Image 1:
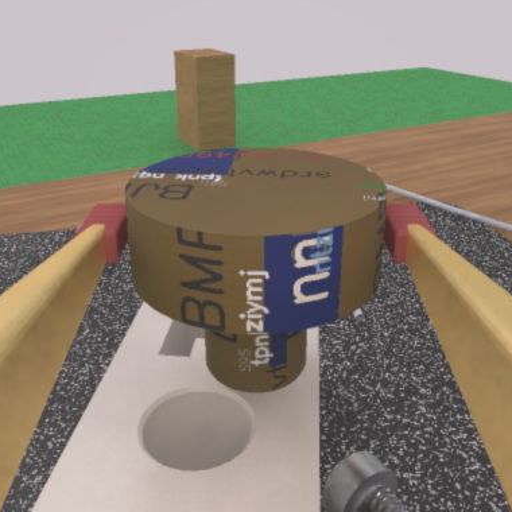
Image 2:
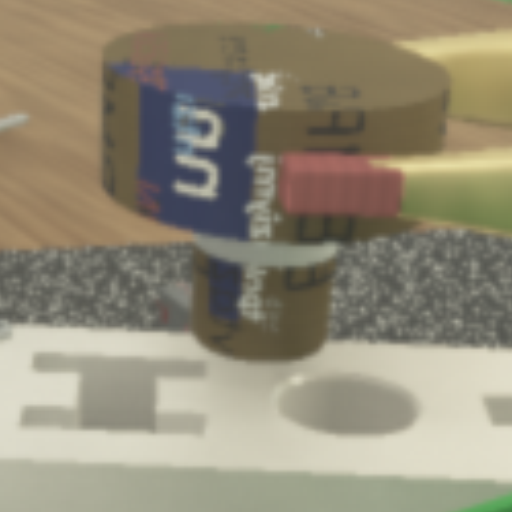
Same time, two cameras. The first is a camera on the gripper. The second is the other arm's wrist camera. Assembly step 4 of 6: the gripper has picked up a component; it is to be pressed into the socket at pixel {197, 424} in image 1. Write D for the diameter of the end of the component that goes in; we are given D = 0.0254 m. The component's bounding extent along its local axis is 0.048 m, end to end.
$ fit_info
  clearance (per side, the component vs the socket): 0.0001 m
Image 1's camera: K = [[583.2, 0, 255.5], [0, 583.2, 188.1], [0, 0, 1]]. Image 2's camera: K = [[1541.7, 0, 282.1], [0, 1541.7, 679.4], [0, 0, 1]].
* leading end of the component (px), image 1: (255, 361)
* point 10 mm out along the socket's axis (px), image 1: (195, 388)
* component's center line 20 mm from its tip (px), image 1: (255, 291)
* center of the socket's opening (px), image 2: (347, 403)
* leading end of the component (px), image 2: (259, 336)
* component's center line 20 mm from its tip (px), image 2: (266, 228)
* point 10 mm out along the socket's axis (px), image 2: (352, 350)
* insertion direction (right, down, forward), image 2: [-0.07, 0.82, 0.57]
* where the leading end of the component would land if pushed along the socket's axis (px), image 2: (256, 371)
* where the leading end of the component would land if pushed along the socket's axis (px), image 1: (255, 383)

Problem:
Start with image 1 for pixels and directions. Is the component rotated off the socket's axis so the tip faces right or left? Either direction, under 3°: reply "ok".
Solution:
ok

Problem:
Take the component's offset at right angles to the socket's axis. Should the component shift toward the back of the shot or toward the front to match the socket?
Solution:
Toward the front

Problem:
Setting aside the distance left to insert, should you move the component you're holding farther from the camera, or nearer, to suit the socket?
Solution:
Nearer
